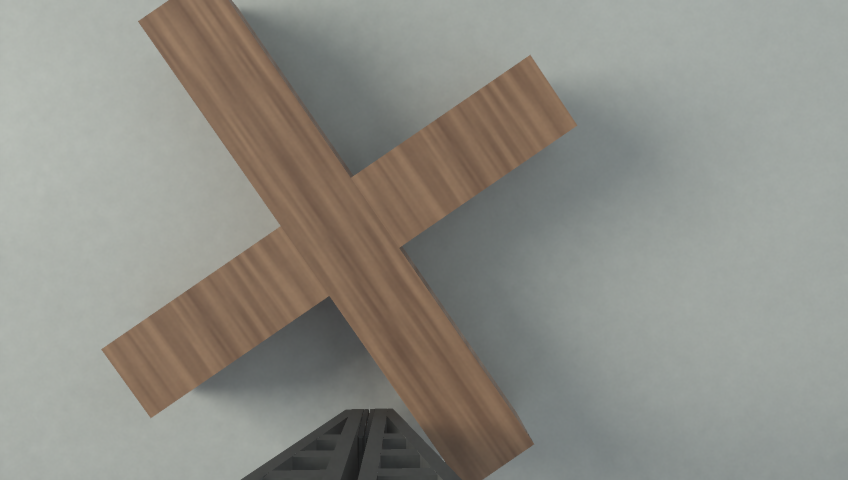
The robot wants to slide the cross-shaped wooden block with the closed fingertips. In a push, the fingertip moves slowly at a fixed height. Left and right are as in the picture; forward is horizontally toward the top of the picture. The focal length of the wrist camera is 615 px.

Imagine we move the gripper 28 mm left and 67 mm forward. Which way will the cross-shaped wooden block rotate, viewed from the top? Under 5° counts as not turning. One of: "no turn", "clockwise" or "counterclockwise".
clockwise

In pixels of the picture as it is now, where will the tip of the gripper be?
[253, 160]
